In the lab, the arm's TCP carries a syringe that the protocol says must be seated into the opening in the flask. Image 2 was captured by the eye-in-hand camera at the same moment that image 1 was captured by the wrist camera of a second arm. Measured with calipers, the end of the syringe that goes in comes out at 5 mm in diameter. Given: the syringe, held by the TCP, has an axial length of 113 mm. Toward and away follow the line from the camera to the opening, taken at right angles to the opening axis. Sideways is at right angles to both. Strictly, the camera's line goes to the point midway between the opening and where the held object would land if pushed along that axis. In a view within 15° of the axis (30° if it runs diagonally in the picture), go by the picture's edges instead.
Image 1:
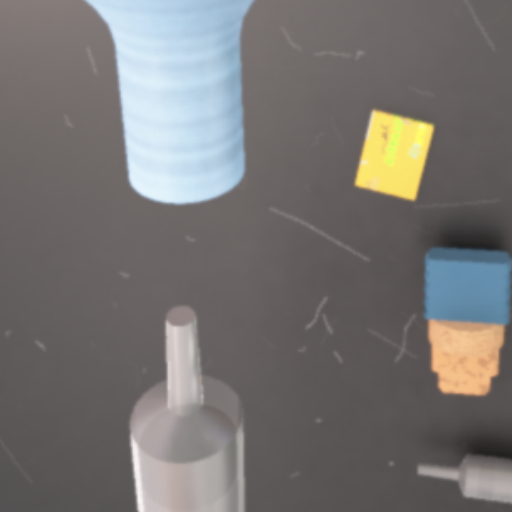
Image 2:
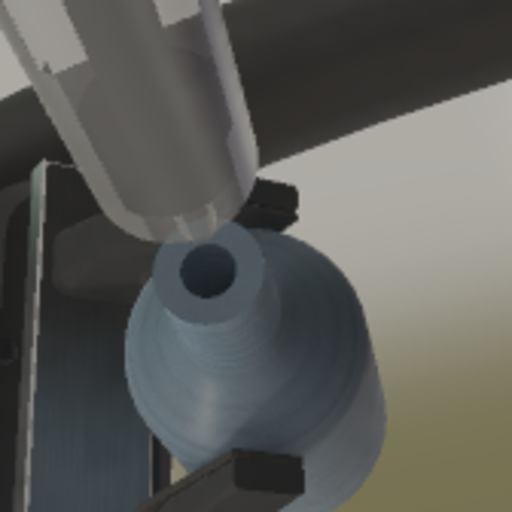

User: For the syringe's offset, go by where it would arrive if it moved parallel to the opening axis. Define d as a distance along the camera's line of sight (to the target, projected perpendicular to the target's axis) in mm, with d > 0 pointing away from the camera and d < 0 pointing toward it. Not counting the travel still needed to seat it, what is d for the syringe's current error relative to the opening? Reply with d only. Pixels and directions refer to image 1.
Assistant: 3.6
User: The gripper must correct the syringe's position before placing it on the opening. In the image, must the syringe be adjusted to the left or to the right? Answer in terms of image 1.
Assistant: To the right
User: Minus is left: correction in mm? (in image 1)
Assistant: 2.3 mm
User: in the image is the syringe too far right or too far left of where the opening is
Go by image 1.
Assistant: too far left
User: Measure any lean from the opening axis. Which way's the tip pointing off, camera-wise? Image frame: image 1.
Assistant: Toward the camera.
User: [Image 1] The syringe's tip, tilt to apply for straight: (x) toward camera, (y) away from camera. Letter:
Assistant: y
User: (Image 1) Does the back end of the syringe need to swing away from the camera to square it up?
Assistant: No
